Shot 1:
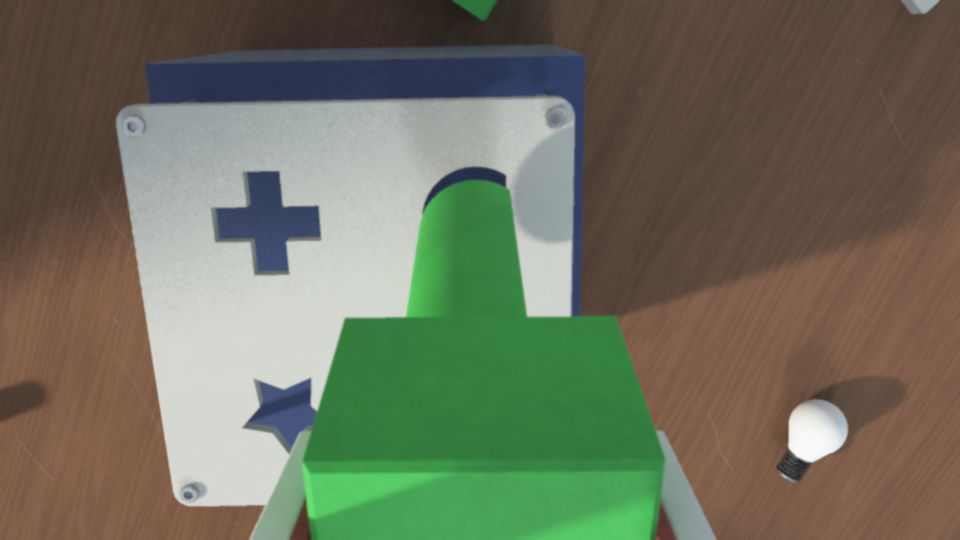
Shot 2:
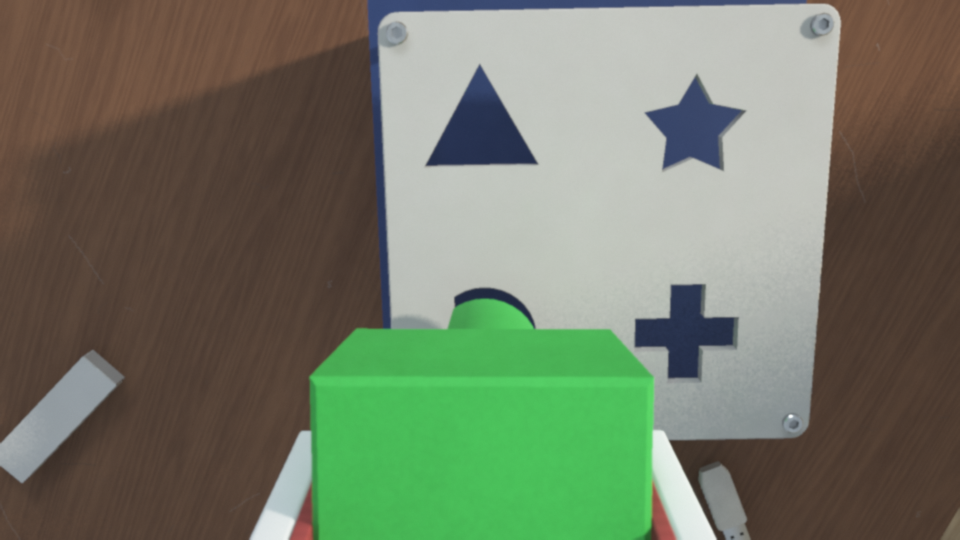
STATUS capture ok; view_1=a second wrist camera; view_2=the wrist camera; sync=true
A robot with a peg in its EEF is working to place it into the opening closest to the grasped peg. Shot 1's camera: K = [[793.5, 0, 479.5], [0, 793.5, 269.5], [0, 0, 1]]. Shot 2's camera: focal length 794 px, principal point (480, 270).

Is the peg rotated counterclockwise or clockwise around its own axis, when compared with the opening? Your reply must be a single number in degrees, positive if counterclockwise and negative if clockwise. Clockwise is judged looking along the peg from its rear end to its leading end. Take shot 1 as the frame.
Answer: -1
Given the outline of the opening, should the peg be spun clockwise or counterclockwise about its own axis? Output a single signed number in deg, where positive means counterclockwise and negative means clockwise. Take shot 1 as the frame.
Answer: 1
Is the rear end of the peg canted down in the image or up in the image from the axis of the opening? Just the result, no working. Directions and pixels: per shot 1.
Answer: down
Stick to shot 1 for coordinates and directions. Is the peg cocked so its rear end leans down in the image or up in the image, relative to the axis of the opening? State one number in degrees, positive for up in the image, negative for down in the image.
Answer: -7
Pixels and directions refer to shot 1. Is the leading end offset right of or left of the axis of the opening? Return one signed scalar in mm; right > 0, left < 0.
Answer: 0
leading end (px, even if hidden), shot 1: (476, 233)
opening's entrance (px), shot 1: (476, 220)
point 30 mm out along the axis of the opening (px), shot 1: (476, 249)
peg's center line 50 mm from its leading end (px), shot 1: (478, 323)
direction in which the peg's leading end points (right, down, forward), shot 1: [-0.01, -0.43, 0.90]
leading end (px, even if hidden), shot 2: (484, 353)
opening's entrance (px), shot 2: (484, 337)
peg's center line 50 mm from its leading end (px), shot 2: (483, 398)
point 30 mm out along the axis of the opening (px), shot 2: (485, 373)
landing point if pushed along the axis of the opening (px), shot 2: (484, 337)
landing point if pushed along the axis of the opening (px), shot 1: (476, 220)
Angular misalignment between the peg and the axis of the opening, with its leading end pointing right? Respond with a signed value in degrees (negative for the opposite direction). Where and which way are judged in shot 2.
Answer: 0
